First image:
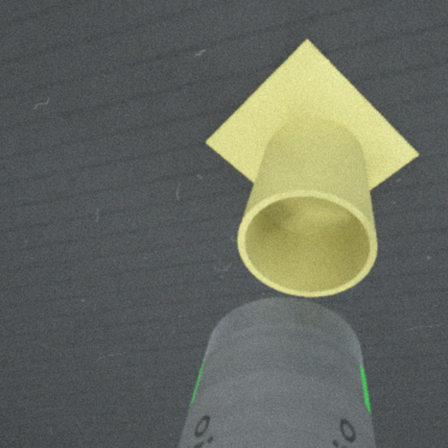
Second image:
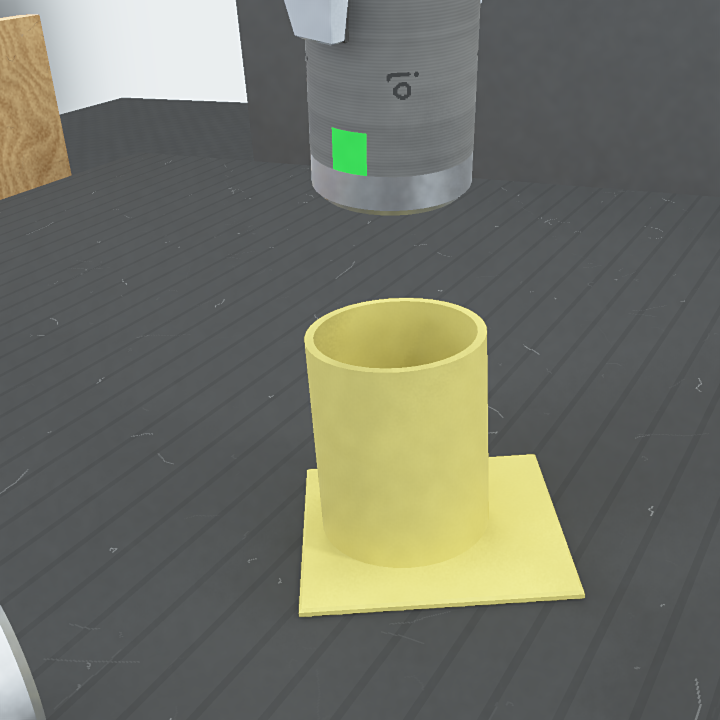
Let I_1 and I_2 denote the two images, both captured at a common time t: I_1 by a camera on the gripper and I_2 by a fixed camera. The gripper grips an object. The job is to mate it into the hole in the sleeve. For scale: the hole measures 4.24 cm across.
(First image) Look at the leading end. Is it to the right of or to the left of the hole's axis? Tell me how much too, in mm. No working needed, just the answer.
Left, 3.2 mm

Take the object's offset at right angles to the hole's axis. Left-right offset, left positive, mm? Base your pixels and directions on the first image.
3.2 mm

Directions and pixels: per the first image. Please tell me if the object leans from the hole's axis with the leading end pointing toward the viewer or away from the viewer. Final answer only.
Away

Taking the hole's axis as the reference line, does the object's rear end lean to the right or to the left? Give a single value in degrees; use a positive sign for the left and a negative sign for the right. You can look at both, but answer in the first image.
-3

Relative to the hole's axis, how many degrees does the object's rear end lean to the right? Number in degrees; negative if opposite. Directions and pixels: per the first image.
+3

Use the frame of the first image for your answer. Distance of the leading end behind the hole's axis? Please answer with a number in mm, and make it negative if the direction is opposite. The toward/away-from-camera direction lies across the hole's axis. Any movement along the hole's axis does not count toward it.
+1.8

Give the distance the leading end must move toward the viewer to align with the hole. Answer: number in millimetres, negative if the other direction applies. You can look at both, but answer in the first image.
+1.8
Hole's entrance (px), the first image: [306, 247]
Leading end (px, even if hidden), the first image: [284, 350]
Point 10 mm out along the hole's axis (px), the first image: [304, 269]
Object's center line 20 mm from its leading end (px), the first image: [279, 430]
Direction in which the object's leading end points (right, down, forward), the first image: [0.03, -0.38, 0.92]
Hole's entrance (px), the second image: [395, 332]
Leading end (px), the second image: [391, 186]
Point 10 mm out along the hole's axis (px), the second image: [393, 296]
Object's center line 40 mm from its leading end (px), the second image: [391, 16]
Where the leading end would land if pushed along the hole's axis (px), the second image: [399, 326]
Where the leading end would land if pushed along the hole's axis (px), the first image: [296, 250]

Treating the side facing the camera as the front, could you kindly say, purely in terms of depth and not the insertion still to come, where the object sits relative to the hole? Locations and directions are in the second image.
Behind it

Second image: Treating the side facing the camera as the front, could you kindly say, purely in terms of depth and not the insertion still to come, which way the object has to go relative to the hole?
Toward the front

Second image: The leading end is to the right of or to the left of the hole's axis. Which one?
Right

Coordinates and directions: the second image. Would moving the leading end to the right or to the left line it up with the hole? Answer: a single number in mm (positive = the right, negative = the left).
-1.1
